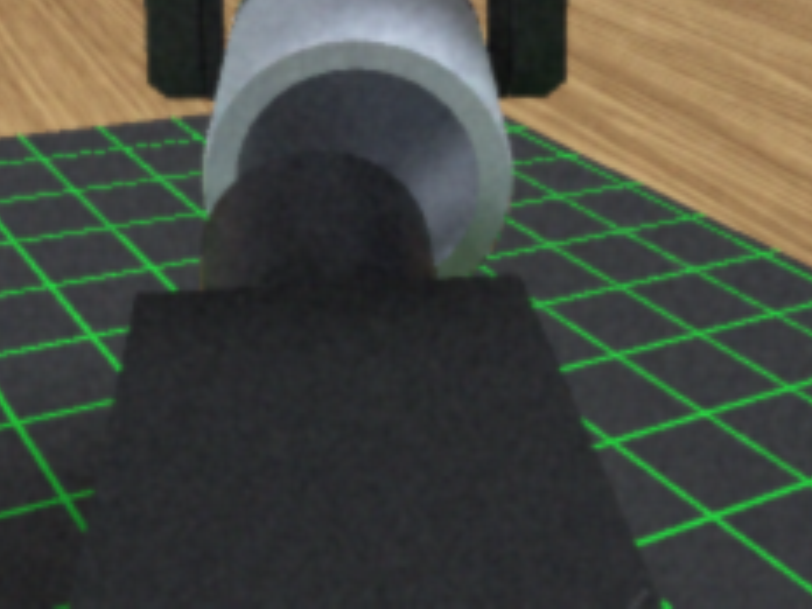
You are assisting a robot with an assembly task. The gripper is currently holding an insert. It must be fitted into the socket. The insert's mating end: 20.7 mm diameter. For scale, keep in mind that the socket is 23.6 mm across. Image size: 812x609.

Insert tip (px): (314, 244)
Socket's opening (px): (357, 182)
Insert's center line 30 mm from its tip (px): (338, 513)
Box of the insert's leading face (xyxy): [206, 149, 421, 334]
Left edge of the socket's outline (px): (235, 178)
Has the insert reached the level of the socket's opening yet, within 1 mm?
No
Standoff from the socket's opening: 8.7 mm
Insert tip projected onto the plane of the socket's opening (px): (317, 194)
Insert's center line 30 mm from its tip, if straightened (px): (303, 483)
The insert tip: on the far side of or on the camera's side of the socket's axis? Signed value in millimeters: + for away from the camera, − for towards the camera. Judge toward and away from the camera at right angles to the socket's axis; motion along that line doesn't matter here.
+1.4
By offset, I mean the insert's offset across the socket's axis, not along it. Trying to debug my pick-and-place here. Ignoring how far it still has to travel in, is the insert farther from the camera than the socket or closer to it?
Farther
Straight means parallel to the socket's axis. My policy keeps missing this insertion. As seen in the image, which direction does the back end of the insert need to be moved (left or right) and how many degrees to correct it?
Left, 5 degrees
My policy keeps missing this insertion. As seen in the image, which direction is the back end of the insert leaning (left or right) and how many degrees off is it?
Right, 5 degrees
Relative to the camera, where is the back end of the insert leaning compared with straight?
Away from the camera
